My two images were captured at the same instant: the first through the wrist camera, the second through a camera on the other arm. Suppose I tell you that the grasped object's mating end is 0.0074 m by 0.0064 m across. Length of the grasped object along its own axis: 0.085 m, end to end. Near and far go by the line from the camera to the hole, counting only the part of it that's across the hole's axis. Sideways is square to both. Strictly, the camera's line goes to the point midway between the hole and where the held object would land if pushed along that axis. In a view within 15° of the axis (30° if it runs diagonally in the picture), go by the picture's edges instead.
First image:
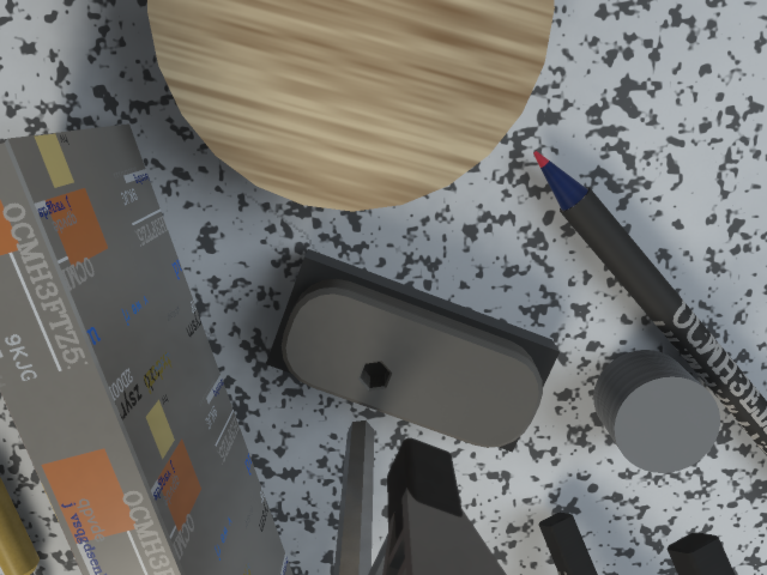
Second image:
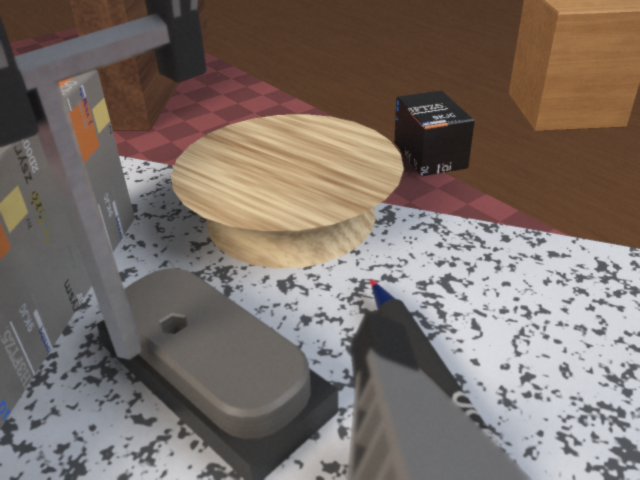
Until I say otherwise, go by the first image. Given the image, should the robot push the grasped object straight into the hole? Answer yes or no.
No. Shift the grasped object 0.0027 m right and 0.0153 m towards the camera. Then slide it straight in.

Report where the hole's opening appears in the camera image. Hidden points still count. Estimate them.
(374, 375)

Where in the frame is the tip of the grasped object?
(360, 430)

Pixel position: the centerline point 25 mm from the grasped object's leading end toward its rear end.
(357, 481)

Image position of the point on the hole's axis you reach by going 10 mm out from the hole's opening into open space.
(374, 390)

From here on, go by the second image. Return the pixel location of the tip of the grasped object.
(129, 350)

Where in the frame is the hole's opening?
(172, 323)

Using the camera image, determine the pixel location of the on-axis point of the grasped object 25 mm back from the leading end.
(107, 284)

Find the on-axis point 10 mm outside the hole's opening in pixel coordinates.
(166, 298)

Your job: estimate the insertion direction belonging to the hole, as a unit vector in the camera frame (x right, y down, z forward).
[0.03, 0.80, 0.60]

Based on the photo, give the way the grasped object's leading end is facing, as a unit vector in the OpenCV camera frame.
[0.03, 0.78, 0.62]

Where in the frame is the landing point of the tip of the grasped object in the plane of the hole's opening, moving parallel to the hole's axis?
(131, 355)

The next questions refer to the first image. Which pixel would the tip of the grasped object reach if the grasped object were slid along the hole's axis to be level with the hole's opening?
(361, 427)
